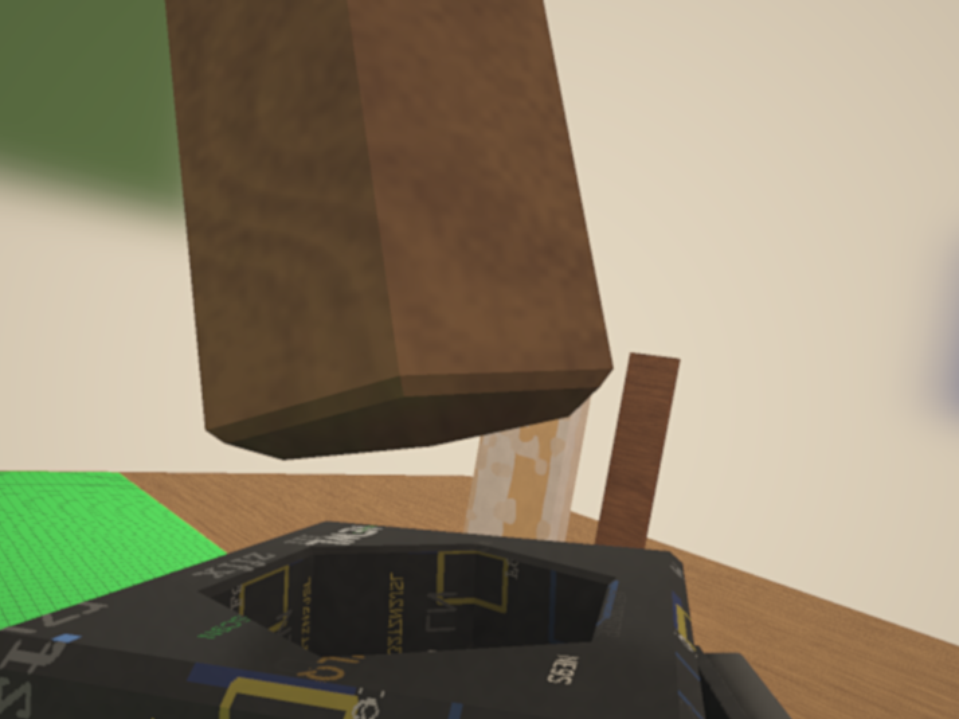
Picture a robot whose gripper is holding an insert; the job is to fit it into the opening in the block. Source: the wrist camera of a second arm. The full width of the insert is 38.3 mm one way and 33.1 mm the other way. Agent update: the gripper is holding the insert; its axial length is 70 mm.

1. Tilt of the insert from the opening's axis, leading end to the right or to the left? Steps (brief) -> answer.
Leading end at [421, 428]
30 mm back along its center line: [379, 135]
If it were straight, that would be at [433, 108]
The difference has a component of 55.0 px to the left
At about 10.36 px/mm, that's 55.0 / 10.36 = 5.3 mm
Its rear end leans asin(5.3 / 30) = 10° that way, so its leading end points to the right
=> right
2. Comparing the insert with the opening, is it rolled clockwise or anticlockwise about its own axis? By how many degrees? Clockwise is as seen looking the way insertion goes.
anticlockwise, 16°
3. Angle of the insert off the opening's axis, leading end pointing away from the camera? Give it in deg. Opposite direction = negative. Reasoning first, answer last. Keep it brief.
If it were straight, the insert would be seen about 88° from end-on
It's seen about 98° from end-on
Its rear end leans 98 - 88 = 10° further from the camera, so its leading end points nearer to the camera
=> -10
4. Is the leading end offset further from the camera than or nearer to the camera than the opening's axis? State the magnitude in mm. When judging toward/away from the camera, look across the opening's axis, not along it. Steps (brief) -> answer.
Leading end at [421, 428], opening at [423, 583]
Gap along the axis ≈ 15.1 mm
Pushed straight in, it lands at [415, 590]
Its miss has a component of 6.5 px nearer to the camera
Scale that way ≈ 2.84 px/mm
Offset = 6.5 / 2.84 = 2.3 mm
=> nearer, 2.3 mm
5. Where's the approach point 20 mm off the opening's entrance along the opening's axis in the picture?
[430, 377]
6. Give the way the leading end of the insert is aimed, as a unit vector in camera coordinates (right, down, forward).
[0.15, 0.98, -0.16]
